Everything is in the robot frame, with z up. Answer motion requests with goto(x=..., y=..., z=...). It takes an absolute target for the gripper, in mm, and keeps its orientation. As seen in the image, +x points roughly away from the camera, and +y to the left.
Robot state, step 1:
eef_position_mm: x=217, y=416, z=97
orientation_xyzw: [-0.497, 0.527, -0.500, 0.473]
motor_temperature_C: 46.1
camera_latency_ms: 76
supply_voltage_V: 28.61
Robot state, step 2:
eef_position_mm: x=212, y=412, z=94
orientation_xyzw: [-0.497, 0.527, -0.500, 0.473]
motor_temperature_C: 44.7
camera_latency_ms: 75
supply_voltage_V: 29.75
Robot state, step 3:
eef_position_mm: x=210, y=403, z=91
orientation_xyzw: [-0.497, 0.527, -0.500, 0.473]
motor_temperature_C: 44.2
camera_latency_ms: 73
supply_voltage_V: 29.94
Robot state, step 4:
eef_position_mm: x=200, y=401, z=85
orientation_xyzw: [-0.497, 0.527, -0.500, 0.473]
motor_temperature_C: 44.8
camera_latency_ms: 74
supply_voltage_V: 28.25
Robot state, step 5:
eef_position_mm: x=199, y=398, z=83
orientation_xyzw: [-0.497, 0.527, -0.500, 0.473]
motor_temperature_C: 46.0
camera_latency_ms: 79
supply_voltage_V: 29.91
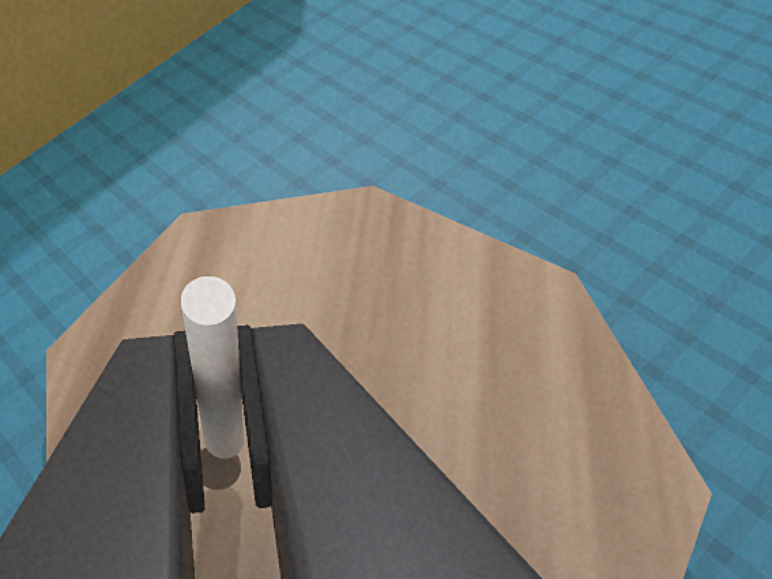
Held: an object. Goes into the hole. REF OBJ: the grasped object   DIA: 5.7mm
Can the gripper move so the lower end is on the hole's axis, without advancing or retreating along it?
goto(x=199, y=399, z=83)
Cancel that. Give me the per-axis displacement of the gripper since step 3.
x=-11, y=-5, z=-8
